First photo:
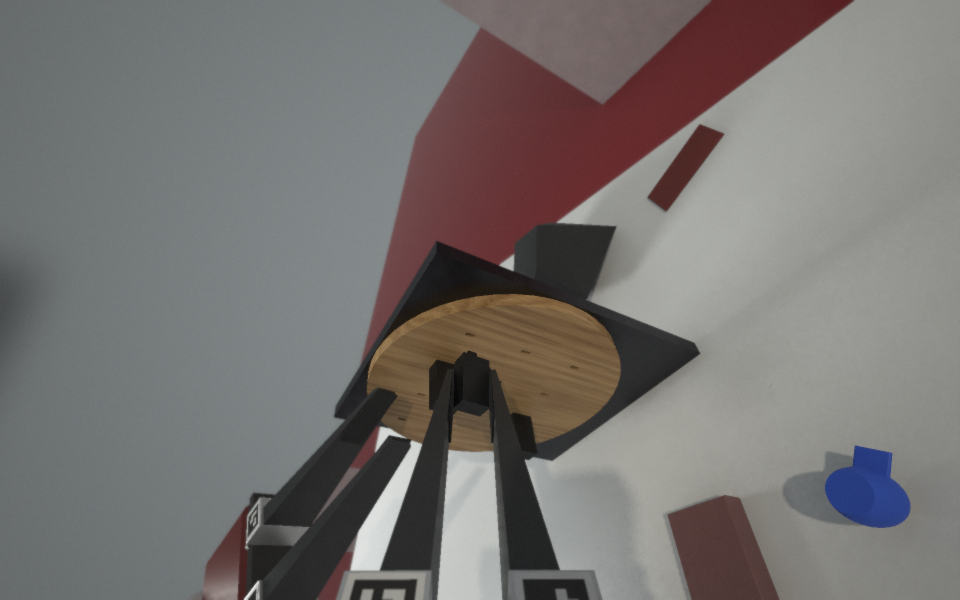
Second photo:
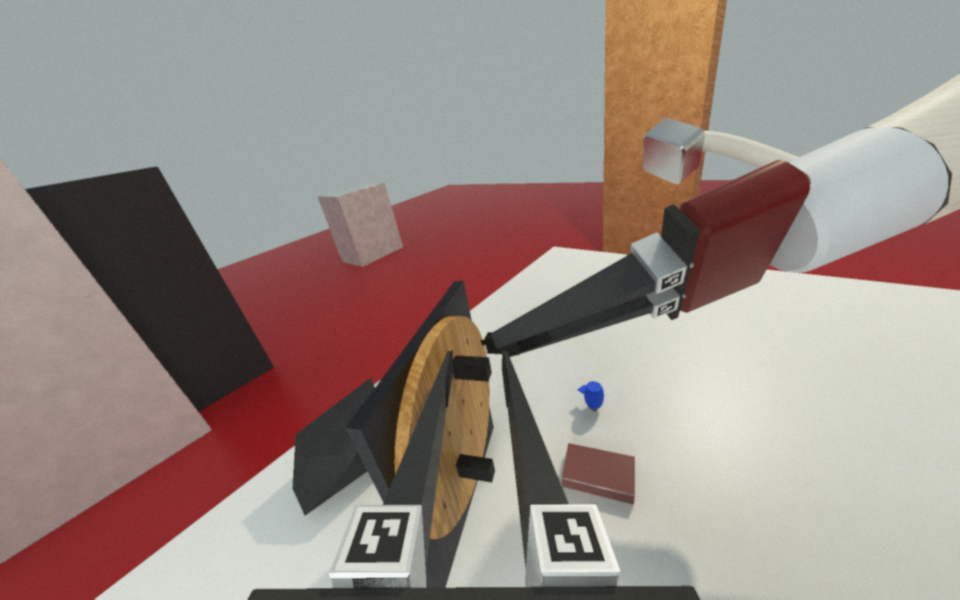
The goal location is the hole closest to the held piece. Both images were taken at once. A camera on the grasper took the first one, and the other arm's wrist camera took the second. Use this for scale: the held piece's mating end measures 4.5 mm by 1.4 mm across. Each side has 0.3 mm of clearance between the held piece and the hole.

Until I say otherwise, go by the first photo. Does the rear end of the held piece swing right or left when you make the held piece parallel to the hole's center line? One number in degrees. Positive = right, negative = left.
4

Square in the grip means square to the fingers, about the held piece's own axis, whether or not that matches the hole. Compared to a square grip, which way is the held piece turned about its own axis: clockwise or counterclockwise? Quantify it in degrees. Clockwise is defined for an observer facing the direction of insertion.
Hard to tell from this view: somewhere between 34 degrees clockwise and 4 degrees counterclockwise. I'd look again from closer, or from another side.

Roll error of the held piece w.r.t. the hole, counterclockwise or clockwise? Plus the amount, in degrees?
Unclear from this view: probably between 13 degrees clockwise and 24 degrees counterclockwise. A closer look or another angle would help.
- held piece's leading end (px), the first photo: (472, 352)
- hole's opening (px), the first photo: (470, 335)
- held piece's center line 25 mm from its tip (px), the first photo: (471, 402)
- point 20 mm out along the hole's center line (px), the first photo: (473, 370)
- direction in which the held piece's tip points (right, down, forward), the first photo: [0.00, -0.73, 0.68]
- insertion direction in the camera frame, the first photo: [-0.08, -0.70, 0.70]
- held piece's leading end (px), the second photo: (481, 342)
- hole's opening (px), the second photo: (467, 342)
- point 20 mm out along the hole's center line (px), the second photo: (494, 343)
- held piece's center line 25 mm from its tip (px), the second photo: (515, 344)
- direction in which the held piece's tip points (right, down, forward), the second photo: [-0.92, 0.01, 0.39]
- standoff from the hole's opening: 10 mm
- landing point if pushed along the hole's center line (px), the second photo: (467, 341)
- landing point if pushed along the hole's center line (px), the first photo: (470, 334)
